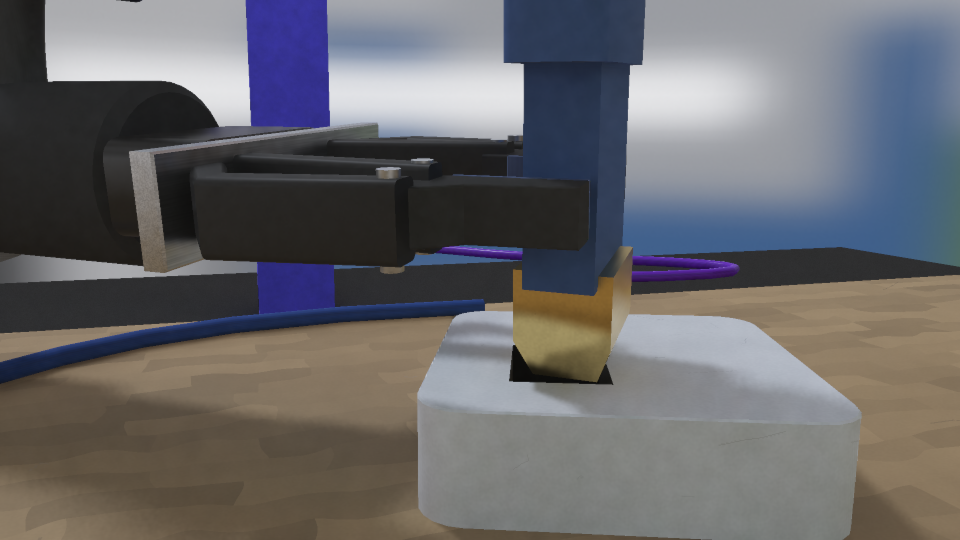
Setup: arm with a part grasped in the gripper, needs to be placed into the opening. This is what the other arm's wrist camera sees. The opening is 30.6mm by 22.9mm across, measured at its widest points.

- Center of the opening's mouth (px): [558, 362]
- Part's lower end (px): [573, 361]
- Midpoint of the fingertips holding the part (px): [606, 195]
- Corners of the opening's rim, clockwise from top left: [512, 344], [600, 347], [613, 384], [508, 381]
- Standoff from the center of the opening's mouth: 0.0017 m
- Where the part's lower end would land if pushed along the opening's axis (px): [573, 369]
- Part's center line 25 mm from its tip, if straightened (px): [576, 256]
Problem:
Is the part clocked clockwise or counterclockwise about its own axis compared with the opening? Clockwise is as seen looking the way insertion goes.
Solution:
Clockwise
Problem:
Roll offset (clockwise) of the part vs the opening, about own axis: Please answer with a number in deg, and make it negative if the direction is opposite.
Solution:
15
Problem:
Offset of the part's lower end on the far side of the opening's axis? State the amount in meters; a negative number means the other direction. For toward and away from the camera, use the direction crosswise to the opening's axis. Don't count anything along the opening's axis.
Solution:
-0.0044
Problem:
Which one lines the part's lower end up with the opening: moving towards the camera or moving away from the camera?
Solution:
Away
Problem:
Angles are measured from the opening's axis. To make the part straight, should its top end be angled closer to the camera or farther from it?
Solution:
It should be angled farther from the camera.
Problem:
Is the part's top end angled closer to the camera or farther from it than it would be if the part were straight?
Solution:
It's angled closer to the camera.
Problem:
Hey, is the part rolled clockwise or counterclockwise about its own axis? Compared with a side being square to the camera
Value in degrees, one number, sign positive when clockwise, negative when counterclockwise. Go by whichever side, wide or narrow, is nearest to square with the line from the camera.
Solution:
12
